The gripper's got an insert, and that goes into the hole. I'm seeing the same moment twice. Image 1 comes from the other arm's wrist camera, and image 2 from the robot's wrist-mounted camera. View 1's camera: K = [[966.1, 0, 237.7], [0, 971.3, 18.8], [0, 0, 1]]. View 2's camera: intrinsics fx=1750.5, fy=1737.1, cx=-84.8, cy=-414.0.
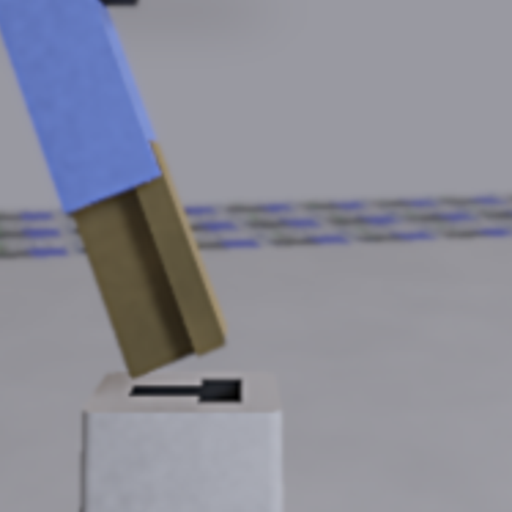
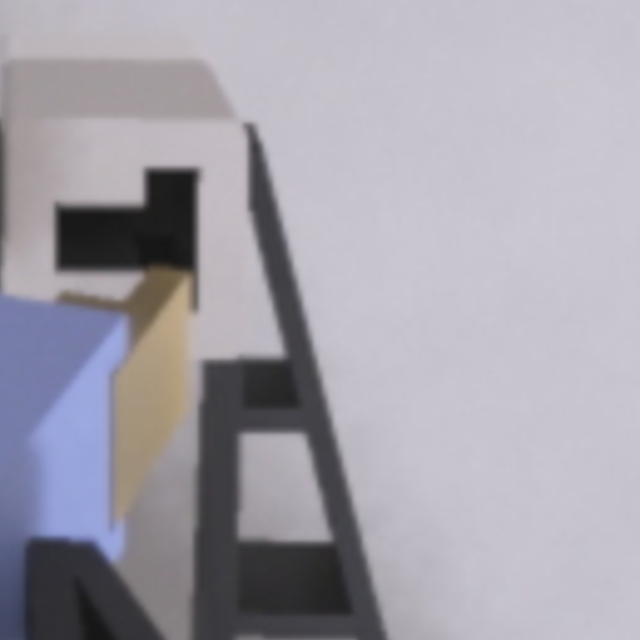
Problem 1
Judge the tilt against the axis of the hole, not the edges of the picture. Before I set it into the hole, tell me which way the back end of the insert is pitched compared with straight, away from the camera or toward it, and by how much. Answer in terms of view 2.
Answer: Toward the camera by 6.2°
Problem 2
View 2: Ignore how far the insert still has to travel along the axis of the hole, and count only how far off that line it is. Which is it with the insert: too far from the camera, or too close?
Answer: Too far from the camera, 4 mm.
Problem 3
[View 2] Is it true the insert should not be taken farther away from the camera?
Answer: Yes
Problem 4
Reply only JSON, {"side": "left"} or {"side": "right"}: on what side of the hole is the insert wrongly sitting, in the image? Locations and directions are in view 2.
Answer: {"side": "left"}
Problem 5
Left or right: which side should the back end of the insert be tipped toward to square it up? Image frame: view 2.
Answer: Right
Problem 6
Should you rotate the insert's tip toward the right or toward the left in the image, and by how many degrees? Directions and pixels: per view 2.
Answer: Toward the left, 20.5°
